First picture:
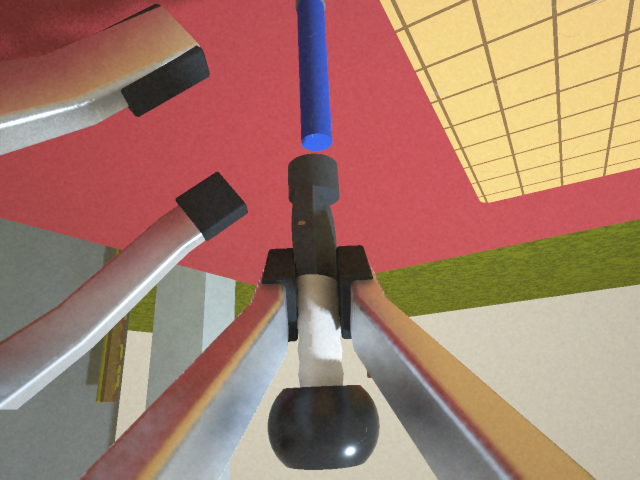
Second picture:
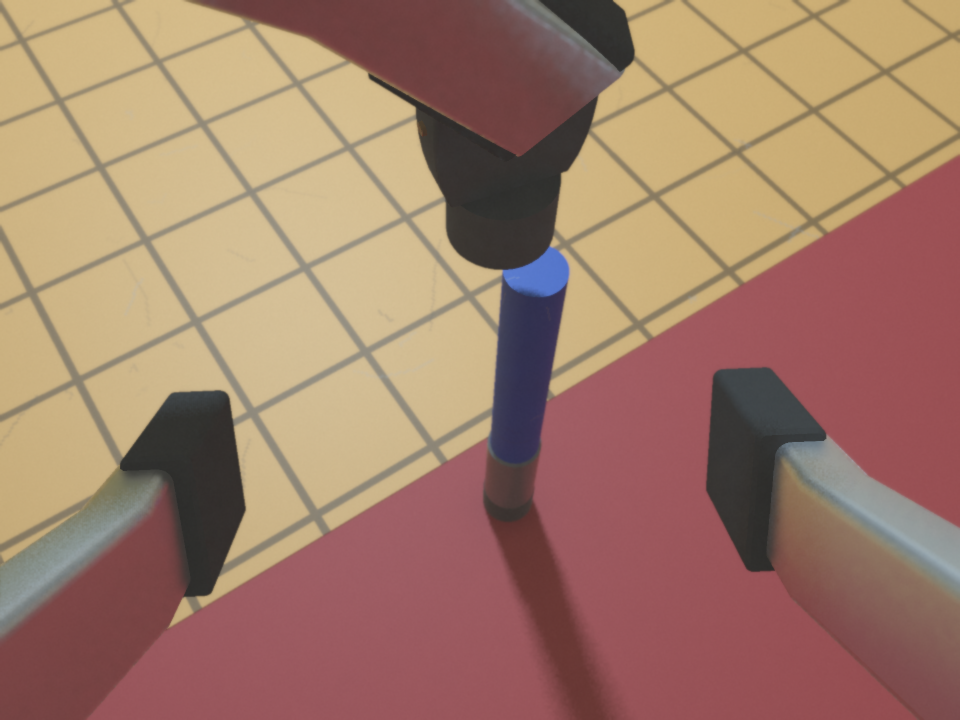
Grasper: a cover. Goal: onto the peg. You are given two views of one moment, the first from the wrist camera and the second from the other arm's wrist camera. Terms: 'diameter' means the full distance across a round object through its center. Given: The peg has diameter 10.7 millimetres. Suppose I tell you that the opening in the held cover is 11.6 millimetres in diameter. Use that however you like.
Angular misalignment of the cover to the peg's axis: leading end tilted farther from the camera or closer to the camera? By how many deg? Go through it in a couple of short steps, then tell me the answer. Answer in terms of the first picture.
Leading end at (312, 166)
50 mm back along its center line: (319, 324)
If it were straight, that would be at (319, 324)
The difference has a component of 0.0 px farther from the camera
At about 0.56 px/mm, that's 0.0 / 0.56 = 0.0 mm
Its back end leans asin(0.0 / 50) = 0° that way
Answer: 0°
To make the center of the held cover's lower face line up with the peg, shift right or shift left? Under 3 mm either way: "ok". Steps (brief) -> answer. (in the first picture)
Leading end at (312, 166), peg at (316, 142)
Gap along the axis ≈ 13.0 mm
Pushed straight on, it lands at (311, 131)
Its miss has a component of 5.1 px left
Scale that way ≈ 2.97 px/mm
Offset = 5.1 / 2.97 = 1.7 mm
Answer: ok
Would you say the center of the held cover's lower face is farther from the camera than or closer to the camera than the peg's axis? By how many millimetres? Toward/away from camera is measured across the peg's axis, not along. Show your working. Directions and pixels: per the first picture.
The first picture: leading end at (312, 166), peg at (316, 142)
The second picture: leading end at (499, 227), peg at (536, 269)
Let g be the gap along the axis, d the offset away from the first picture's camera, and s the offset to the right in the first picture
s ≈ -1.7 mm
In the first picture it looks 7.3 mm out along the axis: 0.84 g + 0.55 d = 7.3
In the second picture it looks -6.0 mm across the axis (right is positive): 0.98 d - 0.22 s = -6.0
Solving: g = 12.9 mm, d = -6.5 mm
Answer: Closer, 6.5 mm
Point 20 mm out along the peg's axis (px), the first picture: (319, 195)
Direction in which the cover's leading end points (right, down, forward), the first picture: [-0.04, -0.94, 0.35]
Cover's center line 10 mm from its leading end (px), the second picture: (503, 180)
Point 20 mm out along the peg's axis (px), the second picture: (546, 183)
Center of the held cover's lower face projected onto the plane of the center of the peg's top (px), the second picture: (496, 280)
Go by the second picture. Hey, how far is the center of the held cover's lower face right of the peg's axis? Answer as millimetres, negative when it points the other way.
-6.1
